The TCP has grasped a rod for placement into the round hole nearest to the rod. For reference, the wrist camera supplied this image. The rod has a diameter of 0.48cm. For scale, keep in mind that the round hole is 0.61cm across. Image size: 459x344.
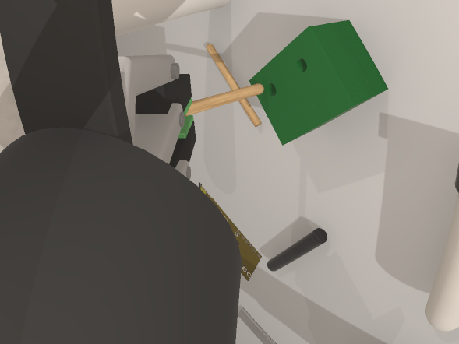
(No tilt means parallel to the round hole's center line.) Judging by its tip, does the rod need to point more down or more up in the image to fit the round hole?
up

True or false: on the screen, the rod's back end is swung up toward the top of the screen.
True

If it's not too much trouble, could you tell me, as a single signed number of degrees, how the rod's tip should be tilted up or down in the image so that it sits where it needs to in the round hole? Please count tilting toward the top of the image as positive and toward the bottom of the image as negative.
+2°

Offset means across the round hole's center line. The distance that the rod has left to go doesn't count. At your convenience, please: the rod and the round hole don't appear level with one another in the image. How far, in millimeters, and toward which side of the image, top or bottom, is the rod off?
Toward the top, 2.0 mm

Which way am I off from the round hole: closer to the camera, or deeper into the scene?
Deeper into the scene.

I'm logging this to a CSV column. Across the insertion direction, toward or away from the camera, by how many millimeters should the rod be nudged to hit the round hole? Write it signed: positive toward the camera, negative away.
3.8

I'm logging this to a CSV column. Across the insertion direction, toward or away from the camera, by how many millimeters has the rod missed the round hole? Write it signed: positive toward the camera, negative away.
-3.8
